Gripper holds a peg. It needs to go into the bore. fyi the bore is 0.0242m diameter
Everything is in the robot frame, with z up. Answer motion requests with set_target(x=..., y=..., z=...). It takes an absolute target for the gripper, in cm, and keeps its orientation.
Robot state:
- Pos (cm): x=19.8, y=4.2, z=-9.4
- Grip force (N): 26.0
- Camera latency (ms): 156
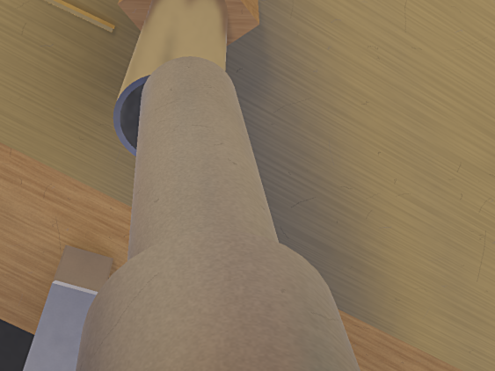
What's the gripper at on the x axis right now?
19.8 cm

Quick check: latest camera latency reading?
156 ms

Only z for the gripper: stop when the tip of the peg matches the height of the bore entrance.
set_target(x=19.8, y=4.2, z=-9.7)
